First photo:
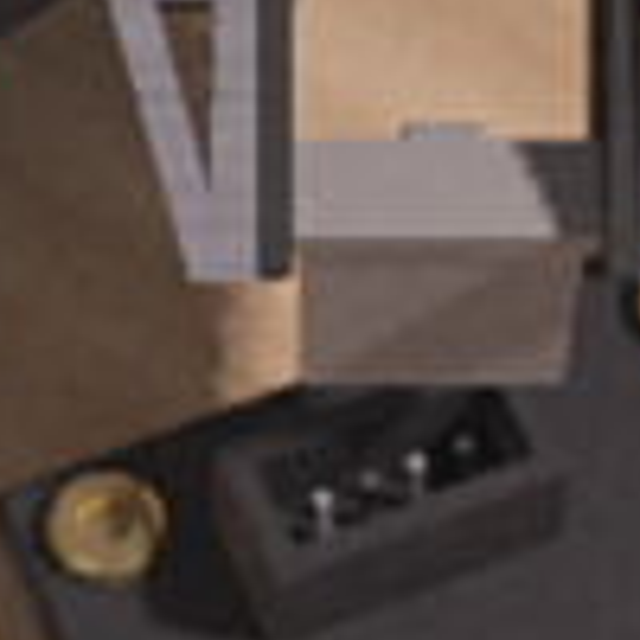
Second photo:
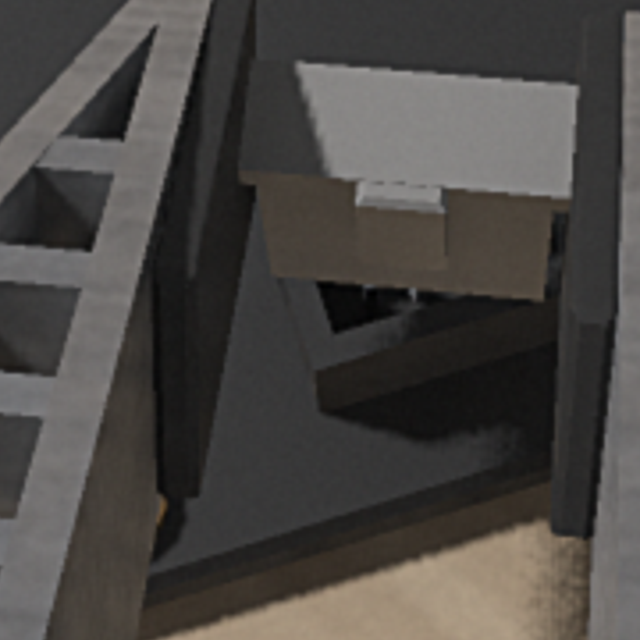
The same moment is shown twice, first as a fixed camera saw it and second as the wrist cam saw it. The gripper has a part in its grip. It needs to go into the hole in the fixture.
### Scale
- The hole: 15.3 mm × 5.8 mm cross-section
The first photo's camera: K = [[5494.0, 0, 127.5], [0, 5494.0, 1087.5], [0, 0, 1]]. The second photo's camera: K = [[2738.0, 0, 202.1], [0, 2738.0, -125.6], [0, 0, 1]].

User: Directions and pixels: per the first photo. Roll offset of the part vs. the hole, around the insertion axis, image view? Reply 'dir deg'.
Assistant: cw 23
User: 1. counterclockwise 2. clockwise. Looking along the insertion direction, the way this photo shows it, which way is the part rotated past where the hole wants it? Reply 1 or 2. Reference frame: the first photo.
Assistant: 2
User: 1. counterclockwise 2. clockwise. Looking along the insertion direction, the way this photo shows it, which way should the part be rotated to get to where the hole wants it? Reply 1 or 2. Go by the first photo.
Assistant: 1
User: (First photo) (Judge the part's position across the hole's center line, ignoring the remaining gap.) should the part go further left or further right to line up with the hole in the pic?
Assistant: further left
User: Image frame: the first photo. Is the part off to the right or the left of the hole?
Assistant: It's off to the right.
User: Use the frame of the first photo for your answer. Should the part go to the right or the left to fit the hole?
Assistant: It should go to the left.
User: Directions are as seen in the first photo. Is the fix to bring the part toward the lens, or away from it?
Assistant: Toward the lens, 2.9 mm.
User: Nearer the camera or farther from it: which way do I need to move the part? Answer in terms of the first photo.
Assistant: Nearer the camera.
